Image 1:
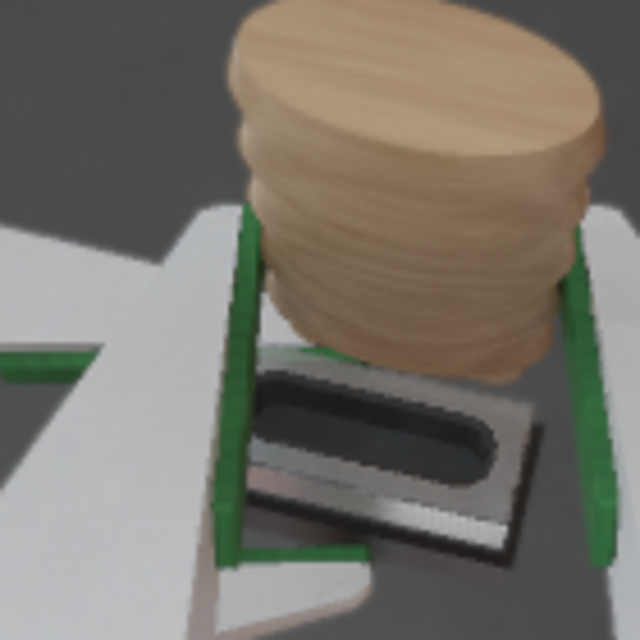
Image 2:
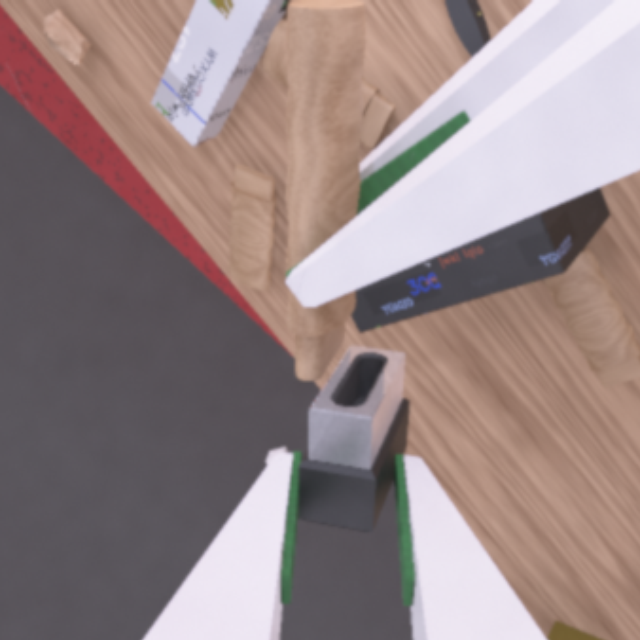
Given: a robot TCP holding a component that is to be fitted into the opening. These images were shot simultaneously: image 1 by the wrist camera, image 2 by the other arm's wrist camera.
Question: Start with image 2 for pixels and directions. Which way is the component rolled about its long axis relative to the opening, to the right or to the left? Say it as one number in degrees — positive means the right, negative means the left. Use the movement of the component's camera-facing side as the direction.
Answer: 1

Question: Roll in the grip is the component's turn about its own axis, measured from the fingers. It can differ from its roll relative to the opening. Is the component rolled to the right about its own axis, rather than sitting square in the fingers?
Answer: no

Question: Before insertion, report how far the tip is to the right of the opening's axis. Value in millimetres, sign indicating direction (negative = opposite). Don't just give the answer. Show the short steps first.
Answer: Tip at (321, 357), opening at (360, 378)
Gap along the axis ≈ 2.3 mm
Pushed straight in, it lands at (321, 367)
Its miss has a component of 39.8 px to the left
Scale that way ≈ 5.31 px/mm
Offset = 39.8 / 5.31 = 7.5 mm
Final answer: -7.5

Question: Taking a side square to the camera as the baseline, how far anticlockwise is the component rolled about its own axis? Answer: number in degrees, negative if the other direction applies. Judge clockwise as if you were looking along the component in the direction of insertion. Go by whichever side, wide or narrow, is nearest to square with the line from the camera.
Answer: -15

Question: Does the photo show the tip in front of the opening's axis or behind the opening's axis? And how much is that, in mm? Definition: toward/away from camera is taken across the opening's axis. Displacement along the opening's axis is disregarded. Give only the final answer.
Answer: 3.8 mm behind

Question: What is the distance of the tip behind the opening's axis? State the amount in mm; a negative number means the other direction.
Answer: 3.8
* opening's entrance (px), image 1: (367, 427)
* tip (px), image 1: (408, 340)
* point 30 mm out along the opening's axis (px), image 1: (364, 331)
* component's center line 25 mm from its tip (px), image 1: (411, 249)
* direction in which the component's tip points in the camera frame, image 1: [-0.05, 0.34, 0.94]
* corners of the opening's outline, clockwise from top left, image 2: (361, 352), (387, 356), (360, 406), (330, 402)
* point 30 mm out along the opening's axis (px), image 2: (367, 217)
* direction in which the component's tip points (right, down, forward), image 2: [-0.05, 0.85, 0.52]
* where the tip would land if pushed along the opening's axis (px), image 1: (408, 347)

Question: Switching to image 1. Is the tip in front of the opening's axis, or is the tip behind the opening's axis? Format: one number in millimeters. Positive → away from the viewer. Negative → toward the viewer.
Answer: 7.6

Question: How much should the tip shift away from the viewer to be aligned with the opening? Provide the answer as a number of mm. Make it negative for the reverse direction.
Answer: -7.6
